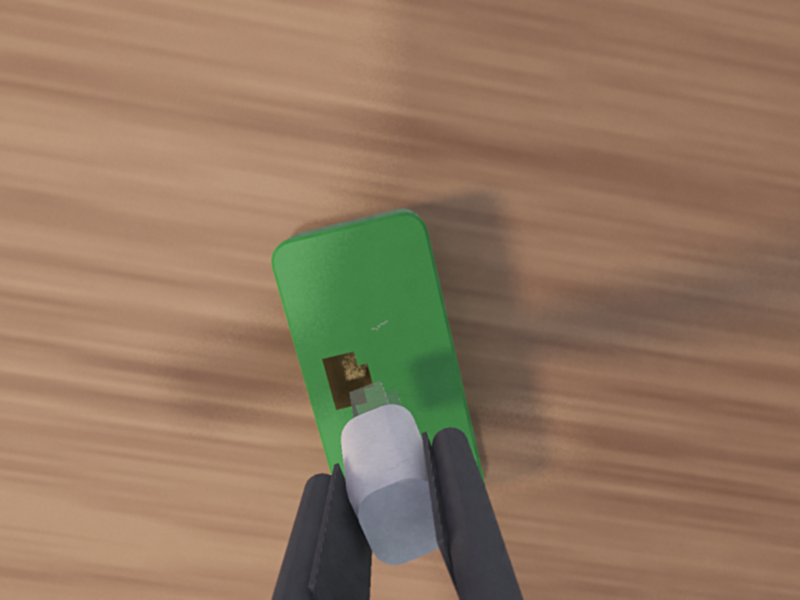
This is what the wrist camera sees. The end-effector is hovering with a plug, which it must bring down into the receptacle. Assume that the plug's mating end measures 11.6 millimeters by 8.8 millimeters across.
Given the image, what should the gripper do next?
Tilt the plug's tail end 7° left, pivoting on its tip. Roll it 7° clockwise, as seen from its tail end. Shift the plug 0.70 cm left and 0.20 cm towards the camera. Then guide it straight in.
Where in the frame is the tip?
(375, 410)
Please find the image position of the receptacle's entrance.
(344, 381)
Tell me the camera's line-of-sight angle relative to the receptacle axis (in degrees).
20
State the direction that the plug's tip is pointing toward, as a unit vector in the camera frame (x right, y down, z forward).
[-0.15, -0.23, 0.96]
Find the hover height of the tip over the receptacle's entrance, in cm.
0.97
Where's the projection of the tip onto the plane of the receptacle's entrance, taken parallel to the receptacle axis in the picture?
(375, 393)
